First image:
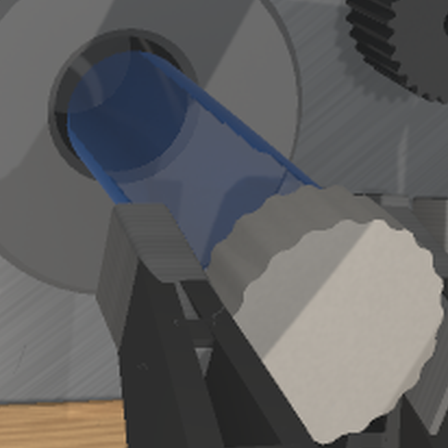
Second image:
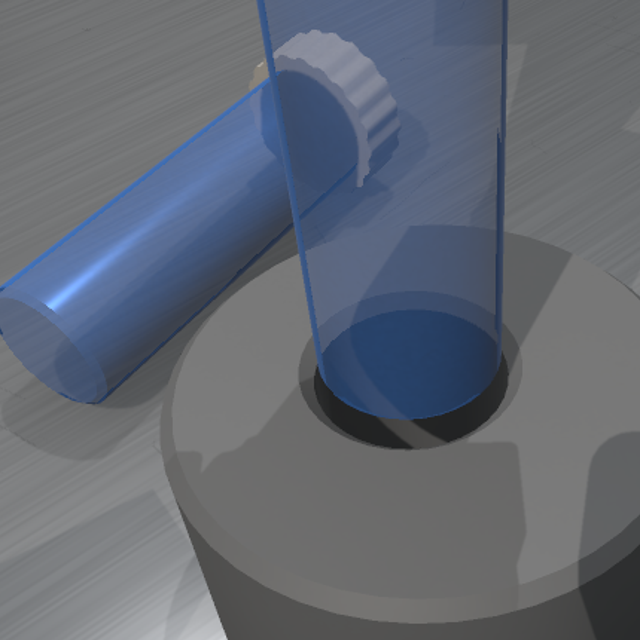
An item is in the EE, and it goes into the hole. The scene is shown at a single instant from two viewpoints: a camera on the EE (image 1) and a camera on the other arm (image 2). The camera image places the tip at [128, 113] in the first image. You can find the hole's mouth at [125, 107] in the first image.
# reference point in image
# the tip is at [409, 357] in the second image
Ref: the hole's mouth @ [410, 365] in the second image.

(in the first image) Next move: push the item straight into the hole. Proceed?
Yes. It's lined up and straight, so slide it straight in.
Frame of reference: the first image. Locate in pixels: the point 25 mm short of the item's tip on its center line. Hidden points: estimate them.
[179, 166]
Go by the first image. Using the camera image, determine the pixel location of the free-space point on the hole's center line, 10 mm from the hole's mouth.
[144, 127]
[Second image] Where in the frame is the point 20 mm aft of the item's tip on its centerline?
[399, 217]
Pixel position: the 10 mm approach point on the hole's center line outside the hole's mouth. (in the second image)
[405, 301]
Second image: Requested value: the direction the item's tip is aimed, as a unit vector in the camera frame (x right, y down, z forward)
[0.00, 0.60, 0.80]
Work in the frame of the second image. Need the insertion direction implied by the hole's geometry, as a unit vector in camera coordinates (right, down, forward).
[0.01, 0.60, 0.80]
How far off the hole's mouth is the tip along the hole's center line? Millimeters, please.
1.8 mm
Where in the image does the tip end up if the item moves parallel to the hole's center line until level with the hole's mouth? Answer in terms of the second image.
[410, 368]
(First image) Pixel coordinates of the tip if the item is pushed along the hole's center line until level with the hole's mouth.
[125, 110]
